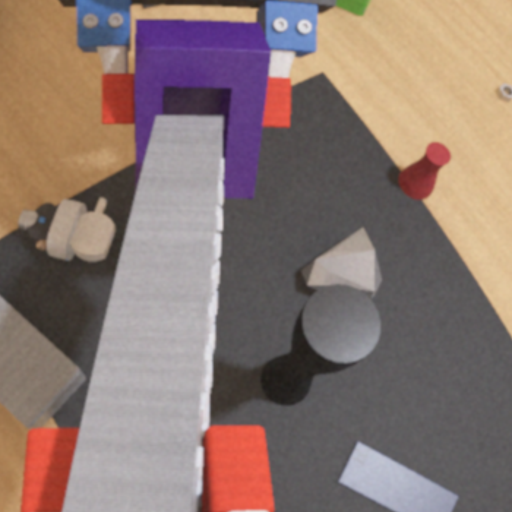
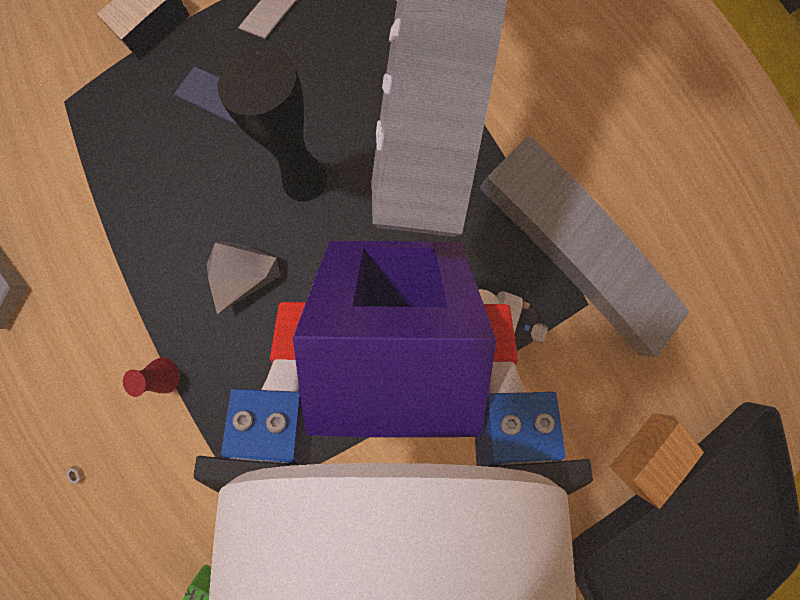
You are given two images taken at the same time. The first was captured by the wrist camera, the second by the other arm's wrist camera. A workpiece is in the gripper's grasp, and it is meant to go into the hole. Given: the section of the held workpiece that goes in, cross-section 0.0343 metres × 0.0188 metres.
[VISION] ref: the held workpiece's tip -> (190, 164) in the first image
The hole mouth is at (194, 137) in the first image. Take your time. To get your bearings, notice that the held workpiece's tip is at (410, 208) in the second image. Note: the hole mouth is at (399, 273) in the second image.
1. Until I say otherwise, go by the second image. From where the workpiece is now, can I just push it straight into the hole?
Not yet. Swing the workpiece's rear end 7° left, pivoting on its tip. Turn it 3° clockwise, as seen from its rear end. Move the workpiece 2.3 mm left. Then guide it straight in.
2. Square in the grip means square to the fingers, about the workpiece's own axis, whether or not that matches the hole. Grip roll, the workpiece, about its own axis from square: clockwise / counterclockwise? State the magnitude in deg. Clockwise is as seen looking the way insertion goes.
Counterclockwise, 3°
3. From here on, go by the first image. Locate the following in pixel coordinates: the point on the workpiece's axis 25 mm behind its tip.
(184, 209)
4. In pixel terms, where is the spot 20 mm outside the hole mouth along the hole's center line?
(198, 169)
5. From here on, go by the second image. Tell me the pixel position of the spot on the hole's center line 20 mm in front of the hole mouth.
(400, 197)
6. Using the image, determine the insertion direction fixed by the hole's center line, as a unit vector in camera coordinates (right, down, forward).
[-0.02, 0.89, 0.46]
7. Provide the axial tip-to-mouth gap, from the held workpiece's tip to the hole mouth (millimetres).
17.1 mm
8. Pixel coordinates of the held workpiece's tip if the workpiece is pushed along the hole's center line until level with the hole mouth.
(408, 273)
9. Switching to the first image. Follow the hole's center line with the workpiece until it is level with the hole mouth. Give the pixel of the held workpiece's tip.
(187, 137)
